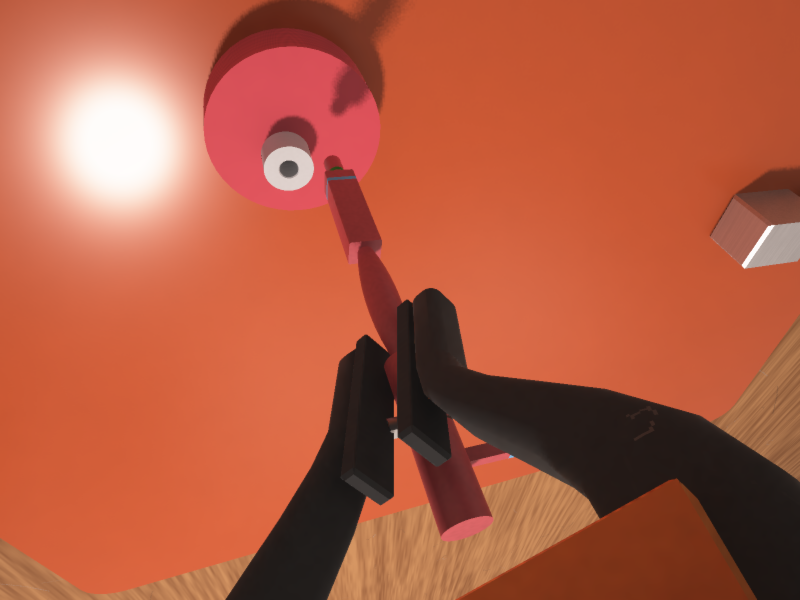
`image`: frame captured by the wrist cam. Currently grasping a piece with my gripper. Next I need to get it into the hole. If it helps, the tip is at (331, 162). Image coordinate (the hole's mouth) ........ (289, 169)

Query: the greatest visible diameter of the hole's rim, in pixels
19
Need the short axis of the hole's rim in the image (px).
17
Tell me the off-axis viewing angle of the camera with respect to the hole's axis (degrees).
30.5
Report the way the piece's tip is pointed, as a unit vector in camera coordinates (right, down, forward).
[-0.29, -0.72, 0.64]
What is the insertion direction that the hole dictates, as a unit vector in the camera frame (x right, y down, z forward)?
[-0.26, -0.68, 0.68]
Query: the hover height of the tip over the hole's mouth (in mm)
5.5
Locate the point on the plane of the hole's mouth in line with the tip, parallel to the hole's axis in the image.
(327, 150)
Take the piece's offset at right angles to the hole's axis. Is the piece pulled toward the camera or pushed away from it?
pulled
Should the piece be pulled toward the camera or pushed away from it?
pushed
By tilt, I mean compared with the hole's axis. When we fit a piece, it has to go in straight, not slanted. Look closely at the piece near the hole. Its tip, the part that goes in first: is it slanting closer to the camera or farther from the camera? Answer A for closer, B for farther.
A
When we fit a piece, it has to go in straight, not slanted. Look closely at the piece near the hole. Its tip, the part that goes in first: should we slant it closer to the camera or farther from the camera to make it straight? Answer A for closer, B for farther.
B
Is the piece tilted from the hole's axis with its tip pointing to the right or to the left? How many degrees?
1.1° left
